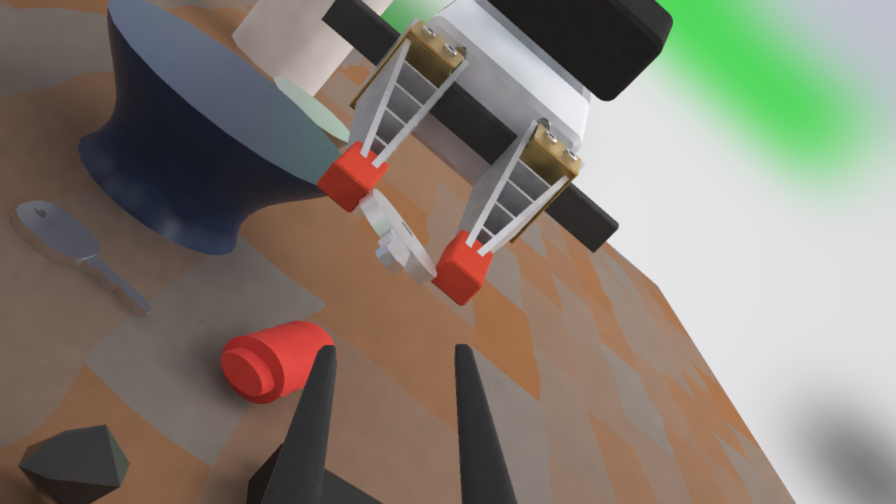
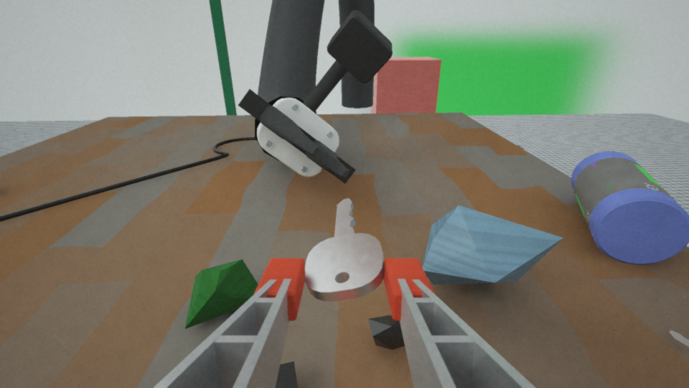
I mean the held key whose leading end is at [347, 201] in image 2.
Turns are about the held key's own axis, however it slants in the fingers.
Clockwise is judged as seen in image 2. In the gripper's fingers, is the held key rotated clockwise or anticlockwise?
Anticlockwise
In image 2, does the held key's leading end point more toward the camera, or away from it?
Away
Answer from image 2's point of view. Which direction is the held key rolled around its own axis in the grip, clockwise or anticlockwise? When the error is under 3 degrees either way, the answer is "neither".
Anticlockwise
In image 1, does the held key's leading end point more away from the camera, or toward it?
Toward
